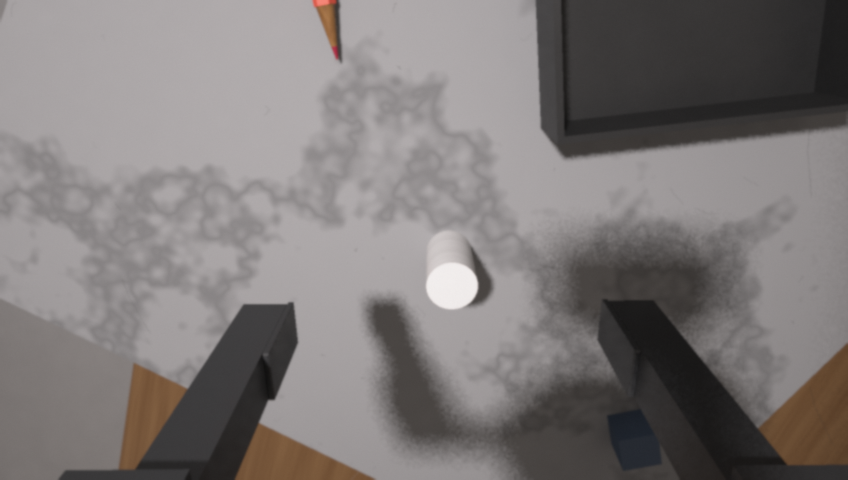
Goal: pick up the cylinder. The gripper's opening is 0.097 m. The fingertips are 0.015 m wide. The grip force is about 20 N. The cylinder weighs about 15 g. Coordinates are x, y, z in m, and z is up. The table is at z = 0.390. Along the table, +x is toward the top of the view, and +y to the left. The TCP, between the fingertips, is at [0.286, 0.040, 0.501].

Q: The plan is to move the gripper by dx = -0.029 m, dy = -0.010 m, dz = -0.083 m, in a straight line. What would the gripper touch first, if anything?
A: Nothing

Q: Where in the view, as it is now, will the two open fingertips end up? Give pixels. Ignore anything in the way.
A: [360, 288] and [563, 286]

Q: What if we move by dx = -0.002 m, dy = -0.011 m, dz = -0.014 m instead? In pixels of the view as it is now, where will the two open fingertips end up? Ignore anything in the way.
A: [336, 306] and [617, 303]

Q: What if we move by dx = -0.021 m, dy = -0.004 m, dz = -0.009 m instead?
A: [317, 363] and [595, 360]
